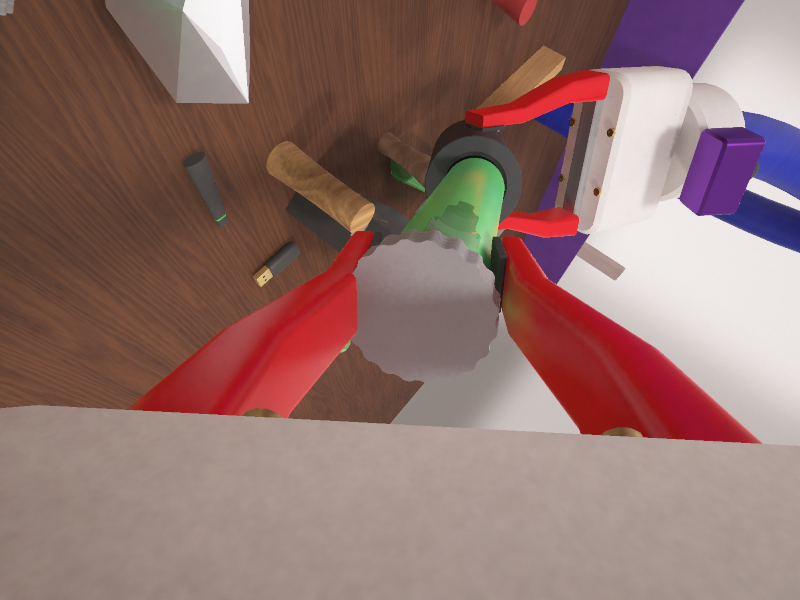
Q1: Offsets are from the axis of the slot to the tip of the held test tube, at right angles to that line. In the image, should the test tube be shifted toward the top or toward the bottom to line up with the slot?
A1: Toward the bottom
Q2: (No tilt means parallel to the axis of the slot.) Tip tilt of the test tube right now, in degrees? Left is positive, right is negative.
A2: -7°
